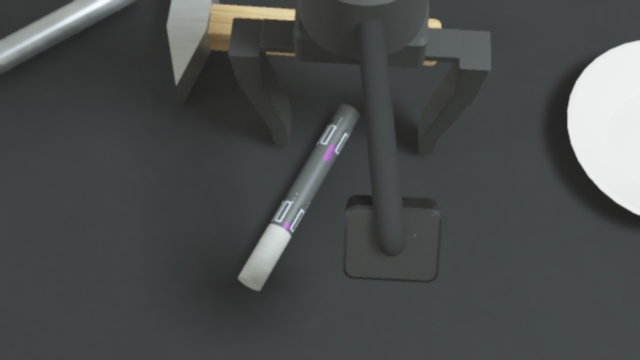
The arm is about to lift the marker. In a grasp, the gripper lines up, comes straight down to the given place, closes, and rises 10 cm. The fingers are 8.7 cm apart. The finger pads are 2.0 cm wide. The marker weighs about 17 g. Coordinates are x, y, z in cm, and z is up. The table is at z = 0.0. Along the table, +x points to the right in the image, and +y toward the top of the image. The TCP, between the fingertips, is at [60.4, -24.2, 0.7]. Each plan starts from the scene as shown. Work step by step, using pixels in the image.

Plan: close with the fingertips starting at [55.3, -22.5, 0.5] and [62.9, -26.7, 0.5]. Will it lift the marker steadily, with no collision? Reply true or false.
Open fingertips: [280, 116] and [392, 171]
Their height above the table: 0.5 cm
Way in: clear.
The fingers overlap it by 1.1 cm from their tips.
Width at the pads: 1.5 cm
Once gripped, the pads press on it head-on.
Weight: about 17 g
Center of mass: [301, 194], 4.6 cm horizontally from the middle of where it's gripped
The pads can hold that.
Answer: true

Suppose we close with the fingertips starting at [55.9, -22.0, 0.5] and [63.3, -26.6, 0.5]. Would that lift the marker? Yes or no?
Open fingertips: [288, 109] and [397, 168]
Their height above the table: 0.5 cm
Way in: clear.
The fingers overlap it by 1.1 cm from their tips.
Width at the pads: 1.5 cm
Once gripped, the pads press on it head-on.
Weight: about 17 g
Center of mass: [301, 194], 5.1 cm horizontally from the middle of where it's gripped
The pads can hold that.
Answer: Yes

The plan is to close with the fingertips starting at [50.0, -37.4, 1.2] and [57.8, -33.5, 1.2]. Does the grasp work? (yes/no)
Open fingertips: [188, 322] and [315, 262]
Their height above the table: 1.2 cm
Way in: clear.
The fingers overlap it by 0.4 cm from their tips.
They meet a corner or a slope.
That's too steep for friction to hold.
Answer: no

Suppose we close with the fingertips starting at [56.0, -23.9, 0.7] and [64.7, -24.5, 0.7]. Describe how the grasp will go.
Open fingertips: [290, 132] and [418, 139]
Their height above the table: 0.7 cm
Way in: clear.
The fingers overlap it by 0.9 cm from their tips.
Width at the pads: 2.8 cm
Once gripped, the pads press on it head-on.
Weight: about 17 g
Center of mass: [301, 194], 5.1 cm horizontally from the middle of where it's gripped
The pads can hold that.
Answer: It's held firmly, and lifts cleanly.

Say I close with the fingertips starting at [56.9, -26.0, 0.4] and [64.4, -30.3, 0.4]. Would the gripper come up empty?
Open fingertips: [302, 161] and [417, 221]
Their height above the table: 0.4 cm
Way in: clear.
The fingers overlap it by 1.2 cm from their tips.
Width at the pads: 2.2 cm
Once gripped, the pads press on it head-on.
Weight: about 17 g
Center of mass: [301, 194], 2.3 cm horizontally from the middle of where it's gripped
The pads can hold that.
Answer: No
